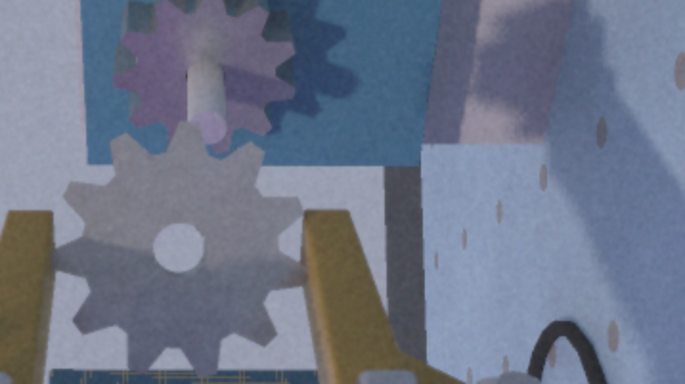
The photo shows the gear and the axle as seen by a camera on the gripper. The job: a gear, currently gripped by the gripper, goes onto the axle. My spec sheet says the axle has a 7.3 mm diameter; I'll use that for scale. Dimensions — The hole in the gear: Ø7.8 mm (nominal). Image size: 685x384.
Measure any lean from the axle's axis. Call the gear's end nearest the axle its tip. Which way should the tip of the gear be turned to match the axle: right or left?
Right
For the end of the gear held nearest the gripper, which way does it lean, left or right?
right
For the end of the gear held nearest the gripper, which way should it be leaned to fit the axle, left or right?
left
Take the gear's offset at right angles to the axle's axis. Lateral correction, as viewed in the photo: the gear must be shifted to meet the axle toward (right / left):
Right
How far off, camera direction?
9 mm too close to the camera.
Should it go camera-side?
No.
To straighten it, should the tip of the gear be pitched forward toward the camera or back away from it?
The tip should be pitched forward toward the camera.
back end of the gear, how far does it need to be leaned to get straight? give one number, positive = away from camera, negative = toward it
+35°
